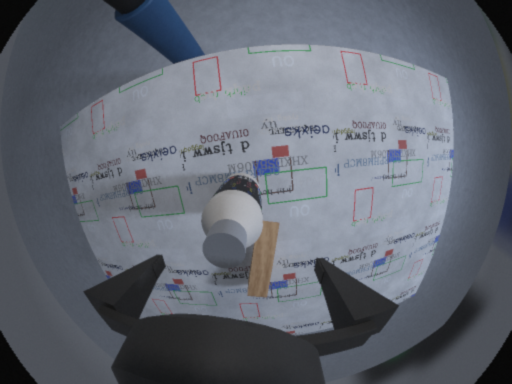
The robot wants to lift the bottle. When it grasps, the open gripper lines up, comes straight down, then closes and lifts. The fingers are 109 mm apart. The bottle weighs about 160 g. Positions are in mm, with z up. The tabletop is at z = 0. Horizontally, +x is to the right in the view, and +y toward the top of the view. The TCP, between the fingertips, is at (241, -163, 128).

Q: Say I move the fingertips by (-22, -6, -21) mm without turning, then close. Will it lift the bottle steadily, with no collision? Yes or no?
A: No

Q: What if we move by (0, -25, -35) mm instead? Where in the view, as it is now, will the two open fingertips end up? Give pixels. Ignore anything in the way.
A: (185, 259) and (300, 261)

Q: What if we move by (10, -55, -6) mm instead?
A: (193, 303) and (312, 304)

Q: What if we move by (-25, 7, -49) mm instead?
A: (162, 221) and (274, 224)

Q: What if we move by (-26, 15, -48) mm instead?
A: (159, 215) and (274, 216)
